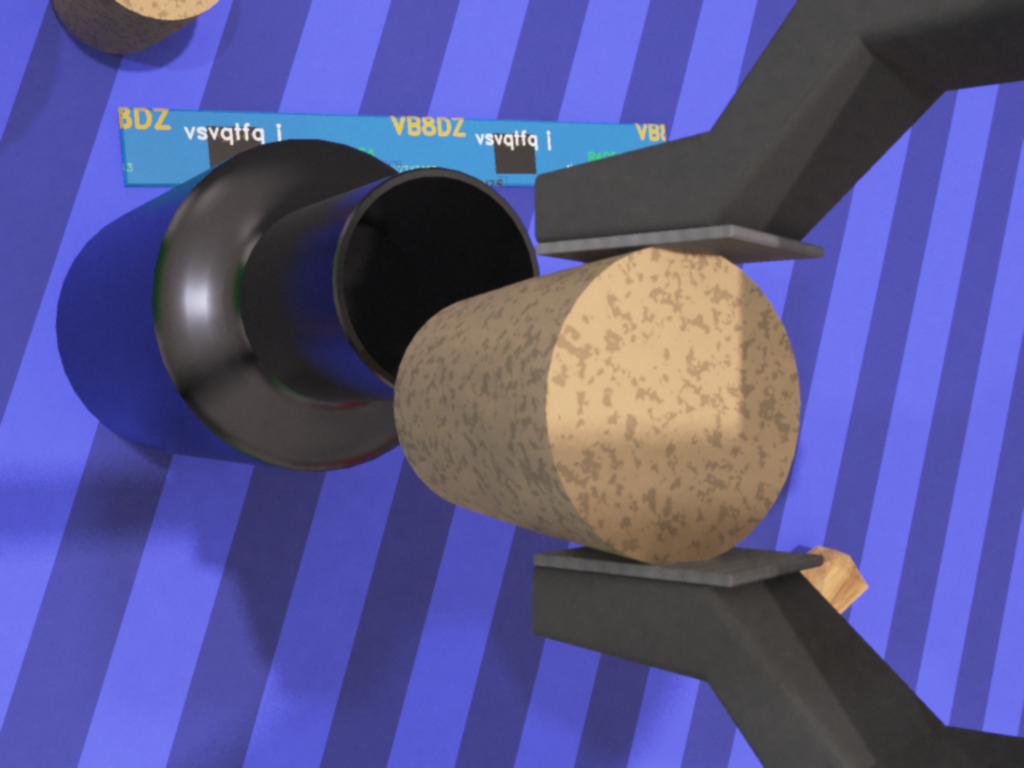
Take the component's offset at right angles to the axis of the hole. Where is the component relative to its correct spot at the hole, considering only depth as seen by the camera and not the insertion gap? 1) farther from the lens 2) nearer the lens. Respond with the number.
2
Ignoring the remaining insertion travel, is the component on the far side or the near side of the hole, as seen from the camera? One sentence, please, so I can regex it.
It is on the near side.
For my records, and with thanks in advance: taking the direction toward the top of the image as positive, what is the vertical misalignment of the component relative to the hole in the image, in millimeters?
-17.1 mm
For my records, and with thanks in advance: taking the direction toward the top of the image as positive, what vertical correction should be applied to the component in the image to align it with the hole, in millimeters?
+17.1 mm
